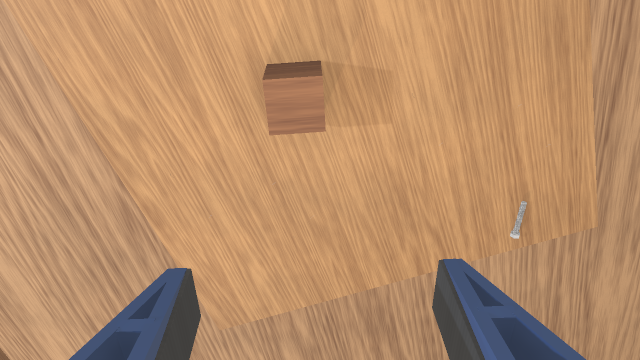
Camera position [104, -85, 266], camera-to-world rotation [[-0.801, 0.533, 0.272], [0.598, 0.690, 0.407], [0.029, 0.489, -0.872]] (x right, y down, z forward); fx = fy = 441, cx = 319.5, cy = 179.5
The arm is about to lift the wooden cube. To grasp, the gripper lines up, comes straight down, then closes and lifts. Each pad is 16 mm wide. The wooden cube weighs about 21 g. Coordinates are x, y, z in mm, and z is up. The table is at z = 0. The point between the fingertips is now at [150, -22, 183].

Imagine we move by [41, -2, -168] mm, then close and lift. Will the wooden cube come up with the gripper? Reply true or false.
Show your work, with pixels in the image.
Open fingertips: [204, 124] and [303, 121]
Their height above the table: 15 mm
Way in: a finger hits the wooden cube at [304, 120].
Answer: false
